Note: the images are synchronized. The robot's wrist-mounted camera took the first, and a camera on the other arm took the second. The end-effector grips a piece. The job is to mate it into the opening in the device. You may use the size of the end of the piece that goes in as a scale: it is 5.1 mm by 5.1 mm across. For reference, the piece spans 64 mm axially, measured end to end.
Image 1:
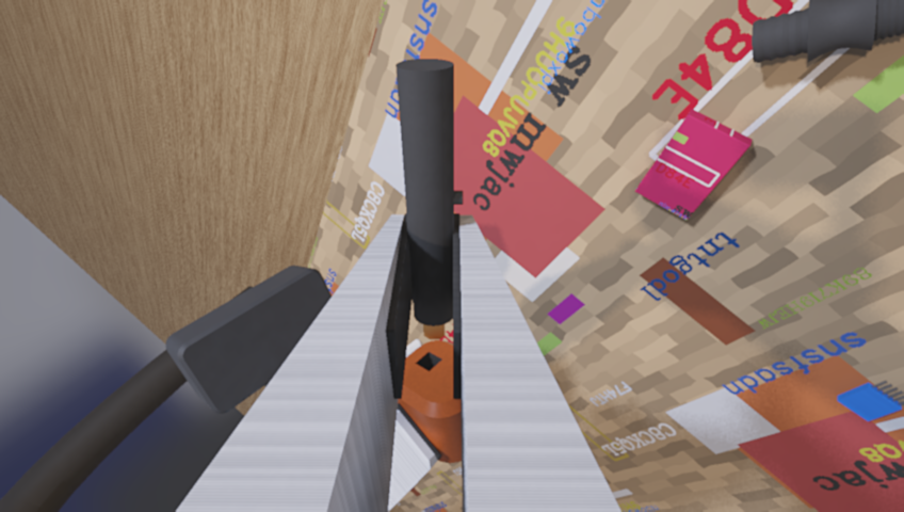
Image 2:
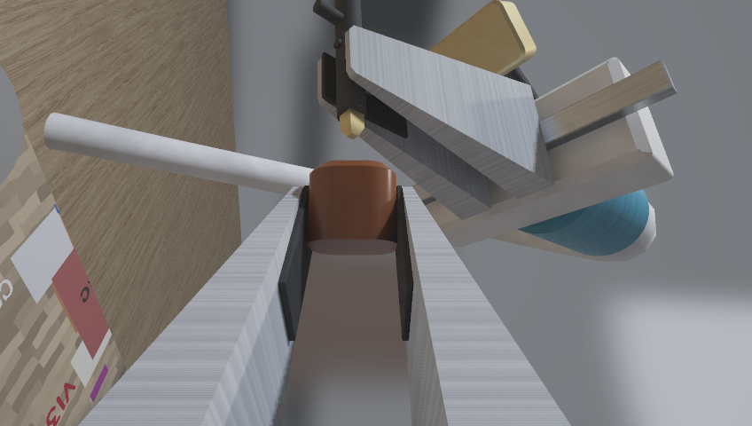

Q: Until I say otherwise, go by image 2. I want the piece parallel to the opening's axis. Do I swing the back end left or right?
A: Right
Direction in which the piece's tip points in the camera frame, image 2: [0.05, 0.93, -0.37]
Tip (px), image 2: [352, 136]
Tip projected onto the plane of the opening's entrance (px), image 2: [351, 175]
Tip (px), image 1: [434, 336]
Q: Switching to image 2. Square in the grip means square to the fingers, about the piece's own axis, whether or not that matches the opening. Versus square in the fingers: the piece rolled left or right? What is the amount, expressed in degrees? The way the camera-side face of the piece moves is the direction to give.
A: 0°
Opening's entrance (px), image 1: [428, 361]
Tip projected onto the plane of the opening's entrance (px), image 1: [442, 369]
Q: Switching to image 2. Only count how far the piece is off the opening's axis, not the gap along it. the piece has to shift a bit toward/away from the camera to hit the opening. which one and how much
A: toward, 5.1 mm
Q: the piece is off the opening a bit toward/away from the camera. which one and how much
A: away, 5.1 mm
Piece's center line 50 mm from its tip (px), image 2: [347, 9]
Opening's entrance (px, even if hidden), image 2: [350, 169]
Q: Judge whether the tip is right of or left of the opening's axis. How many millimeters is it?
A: Right, 0.5 mm
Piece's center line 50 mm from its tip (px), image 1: [427, 143]
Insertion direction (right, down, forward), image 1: [0.15, 0.83, 0.54]
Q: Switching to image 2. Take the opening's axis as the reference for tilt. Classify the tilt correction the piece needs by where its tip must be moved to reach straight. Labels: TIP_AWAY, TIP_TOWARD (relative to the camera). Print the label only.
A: TIP_AWAY
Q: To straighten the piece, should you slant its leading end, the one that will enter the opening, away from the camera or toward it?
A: away
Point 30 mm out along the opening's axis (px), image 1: [407, 269]
